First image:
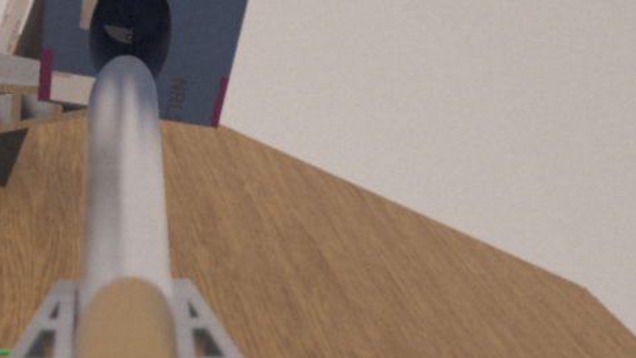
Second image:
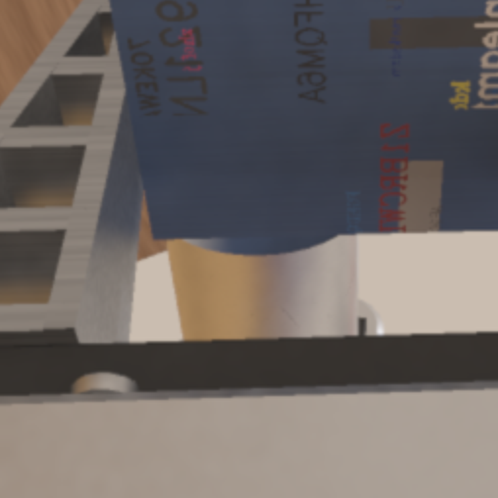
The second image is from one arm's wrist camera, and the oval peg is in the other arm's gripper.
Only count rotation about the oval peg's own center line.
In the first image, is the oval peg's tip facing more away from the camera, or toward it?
Away
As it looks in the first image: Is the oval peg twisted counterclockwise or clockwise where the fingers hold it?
Clockwise
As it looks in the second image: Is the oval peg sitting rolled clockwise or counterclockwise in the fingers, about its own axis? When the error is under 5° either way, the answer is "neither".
Counterclockwise
